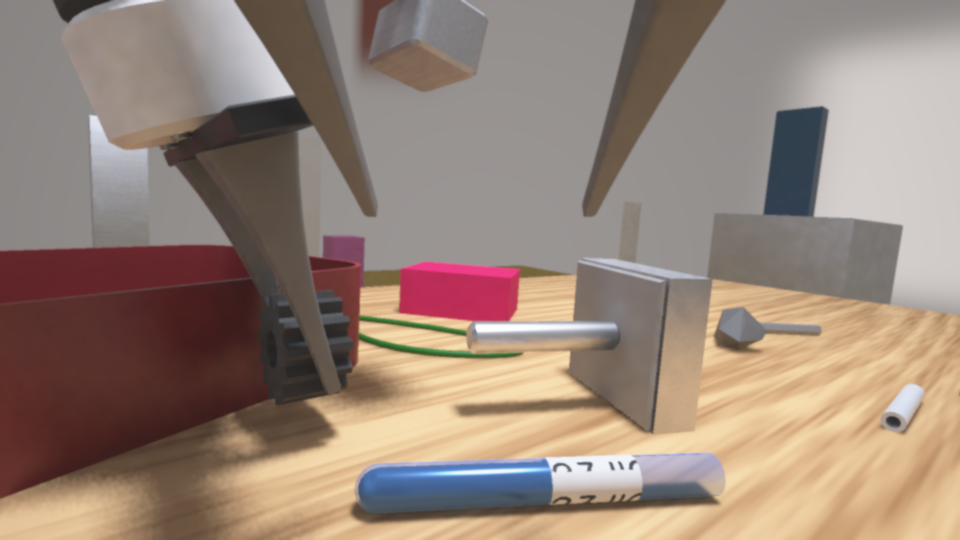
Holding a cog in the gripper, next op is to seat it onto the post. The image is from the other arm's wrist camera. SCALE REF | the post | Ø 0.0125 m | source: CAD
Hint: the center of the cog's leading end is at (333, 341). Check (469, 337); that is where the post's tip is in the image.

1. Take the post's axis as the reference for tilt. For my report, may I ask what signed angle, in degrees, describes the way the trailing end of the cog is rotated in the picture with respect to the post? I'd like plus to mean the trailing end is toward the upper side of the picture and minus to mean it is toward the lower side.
-6°

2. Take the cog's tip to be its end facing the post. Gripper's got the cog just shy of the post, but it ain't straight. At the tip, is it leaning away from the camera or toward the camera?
Away

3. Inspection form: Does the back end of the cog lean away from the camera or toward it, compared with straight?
The back end leans 21° toward the camera.

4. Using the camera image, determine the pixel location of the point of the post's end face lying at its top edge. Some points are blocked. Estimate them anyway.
(469, 325)

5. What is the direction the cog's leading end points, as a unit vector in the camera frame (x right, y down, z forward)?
[0.79, -0.04, 0.61]

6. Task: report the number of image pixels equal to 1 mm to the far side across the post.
0.7

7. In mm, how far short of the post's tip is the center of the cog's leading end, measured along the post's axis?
51 mm
